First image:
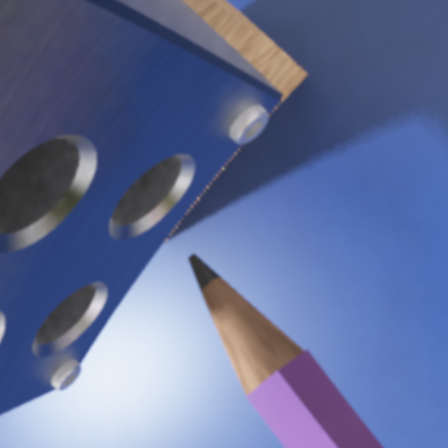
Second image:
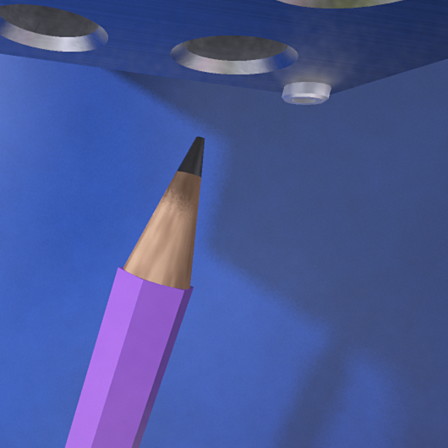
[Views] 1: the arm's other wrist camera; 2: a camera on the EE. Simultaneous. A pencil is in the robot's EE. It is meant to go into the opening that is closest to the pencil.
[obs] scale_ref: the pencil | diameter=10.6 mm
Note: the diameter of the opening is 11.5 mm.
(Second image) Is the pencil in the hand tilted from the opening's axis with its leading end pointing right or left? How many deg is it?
right, 7.1 degrees

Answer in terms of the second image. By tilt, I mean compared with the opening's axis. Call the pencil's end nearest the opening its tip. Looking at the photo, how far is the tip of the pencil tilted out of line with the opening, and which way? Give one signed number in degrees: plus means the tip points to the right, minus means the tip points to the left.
7.1°

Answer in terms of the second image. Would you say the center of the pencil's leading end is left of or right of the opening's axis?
left

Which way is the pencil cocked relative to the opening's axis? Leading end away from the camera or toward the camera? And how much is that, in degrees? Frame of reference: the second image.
away, 4.2 degrees
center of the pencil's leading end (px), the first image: [191, 256]
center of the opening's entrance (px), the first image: [152, 198]
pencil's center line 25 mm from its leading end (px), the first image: [309, 418]
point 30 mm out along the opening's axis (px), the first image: [314, 366]
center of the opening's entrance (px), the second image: [231, 57]
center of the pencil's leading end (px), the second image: [200, 137]
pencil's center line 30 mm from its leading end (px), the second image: [131, 356]
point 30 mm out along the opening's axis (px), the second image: [182, 300]
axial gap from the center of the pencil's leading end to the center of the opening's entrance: 9.1 mm
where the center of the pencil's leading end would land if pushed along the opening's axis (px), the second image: [215, 56]
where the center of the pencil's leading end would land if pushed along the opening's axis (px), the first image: [147, 208]

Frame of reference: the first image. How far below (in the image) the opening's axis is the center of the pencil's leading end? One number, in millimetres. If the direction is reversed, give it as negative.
1.4
